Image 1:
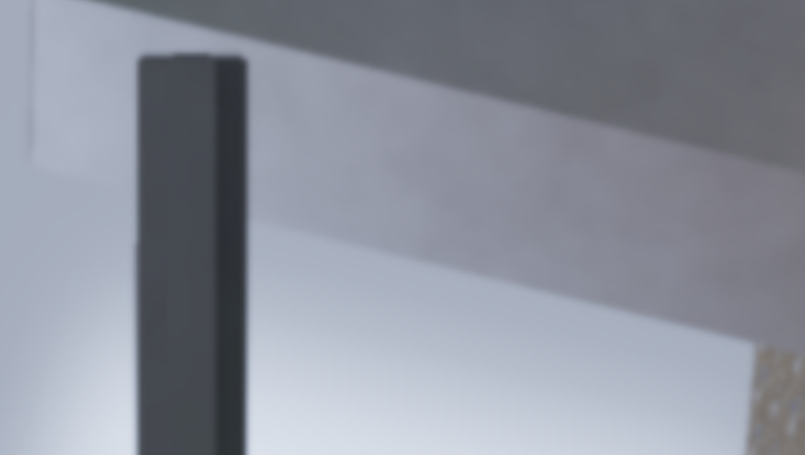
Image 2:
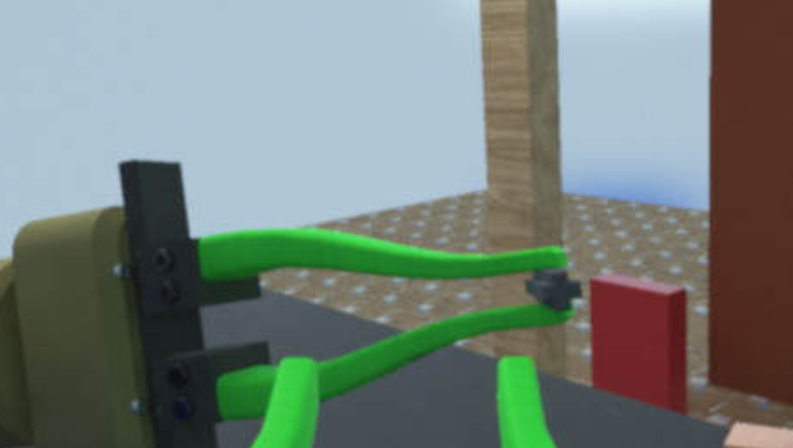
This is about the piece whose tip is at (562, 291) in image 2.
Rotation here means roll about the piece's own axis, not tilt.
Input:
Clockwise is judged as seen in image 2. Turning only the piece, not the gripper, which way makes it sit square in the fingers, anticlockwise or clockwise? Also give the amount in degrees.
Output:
0°
